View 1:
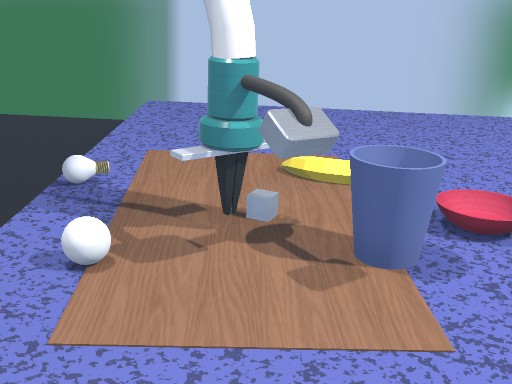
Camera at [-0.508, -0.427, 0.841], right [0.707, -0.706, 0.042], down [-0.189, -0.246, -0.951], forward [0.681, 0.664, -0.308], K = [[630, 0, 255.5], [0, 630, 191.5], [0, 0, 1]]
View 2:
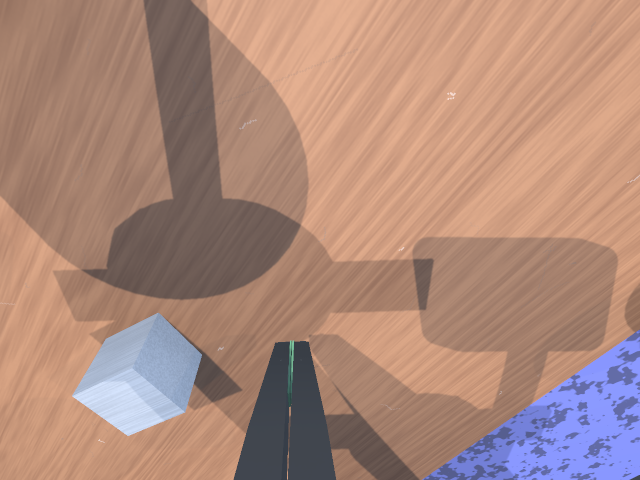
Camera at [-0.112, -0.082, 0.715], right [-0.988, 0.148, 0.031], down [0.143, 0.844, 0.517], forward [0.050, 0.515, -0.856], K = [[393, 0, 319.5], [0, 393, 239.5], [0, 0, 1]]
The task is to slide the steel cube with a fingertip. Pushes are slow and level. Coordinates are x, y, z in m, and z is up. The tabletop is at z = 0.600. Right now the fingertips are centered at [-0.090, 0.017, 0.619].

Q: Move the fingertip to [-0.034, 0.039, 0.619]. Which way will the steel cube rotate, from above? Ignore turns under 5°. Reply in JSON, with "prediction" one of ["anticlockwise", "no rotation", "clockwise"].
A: {"prediction": "clockwise"}
